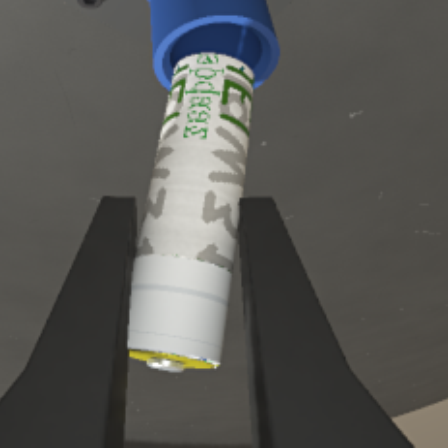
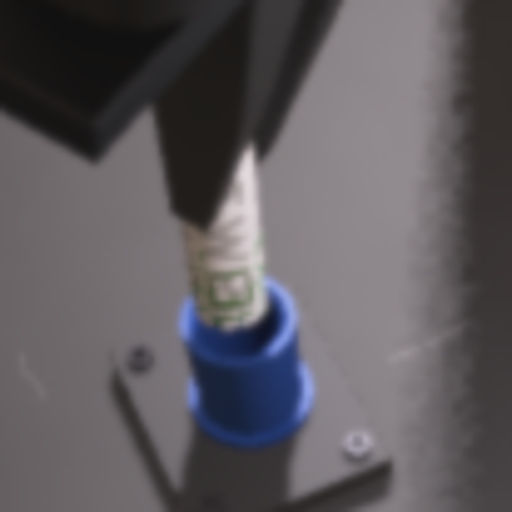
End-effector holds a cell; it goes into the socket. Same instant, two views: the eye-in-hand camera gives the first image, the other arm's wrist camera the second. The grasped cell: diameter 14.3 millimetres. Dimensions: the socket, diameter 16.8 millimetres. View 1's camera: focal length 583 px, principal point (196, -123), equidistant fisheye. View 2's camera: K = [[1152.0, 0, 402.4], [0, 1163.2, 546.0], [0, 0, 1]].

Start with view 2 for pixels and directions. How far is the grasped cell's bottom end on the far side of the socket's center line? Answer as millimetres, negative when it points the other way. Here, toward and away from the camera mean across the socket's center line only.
1.6

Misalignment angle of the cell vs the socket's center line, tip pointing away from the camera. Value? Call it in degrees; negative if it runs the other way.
-15.1

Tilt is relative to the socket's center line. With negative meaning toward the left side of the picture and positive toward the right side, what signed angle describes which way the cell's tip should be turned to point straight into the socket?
+2.8°

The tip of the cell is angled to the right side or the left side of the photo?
It is angled to the left side.
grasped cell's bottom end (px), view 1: (214, 75)
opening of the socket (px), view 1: (217, 61)
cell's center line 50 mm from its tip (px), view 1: (166, 360)
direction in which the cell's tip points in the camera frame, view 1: [0.14, -0.58, 0.80]
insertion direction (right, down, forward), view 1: [-0.10, -0.49, 0.87]
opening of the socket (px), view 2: (237, 318)
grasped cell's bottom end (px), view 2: (230, 307)
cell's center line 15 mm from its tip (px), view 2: (222, 239)
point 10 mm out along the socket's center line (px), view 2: (231, 285)
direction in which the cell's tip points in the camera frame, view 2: [-0.01, 0.67, 0.74]
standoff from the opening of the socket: 1.9 mm
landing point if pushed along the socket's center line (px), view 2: (231, 313)
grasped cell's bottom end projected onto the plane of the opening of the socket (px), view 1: (213, 68)

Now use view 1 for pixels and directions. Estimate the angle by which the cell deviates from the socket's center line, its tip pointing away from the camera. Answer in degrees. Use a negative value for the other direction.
-4.8

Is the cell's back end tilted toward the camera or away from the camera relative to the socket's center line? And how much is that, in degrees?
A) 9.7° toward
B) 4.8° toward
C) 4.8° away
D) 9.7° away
C
